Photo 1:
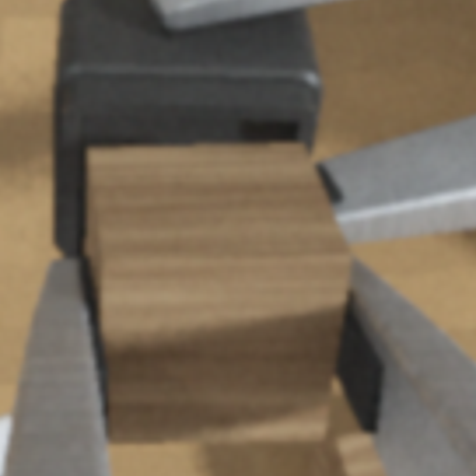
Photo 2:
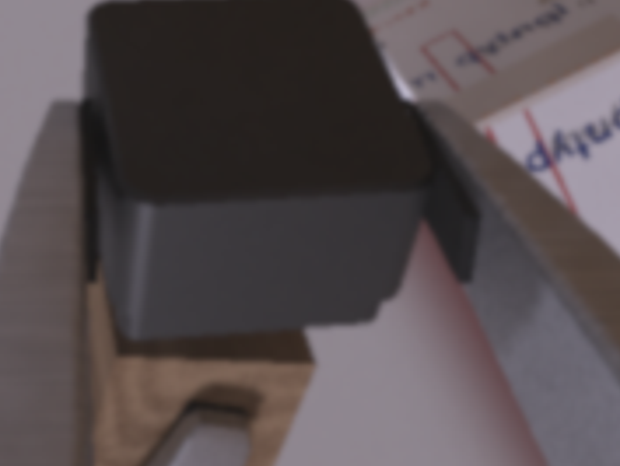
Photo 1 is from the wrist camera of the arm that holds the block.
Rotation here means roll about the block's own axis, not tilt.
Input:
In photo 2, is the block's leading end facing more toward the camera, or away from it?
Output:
Toward
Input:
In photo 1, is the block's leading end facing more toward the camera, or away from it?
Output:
Away
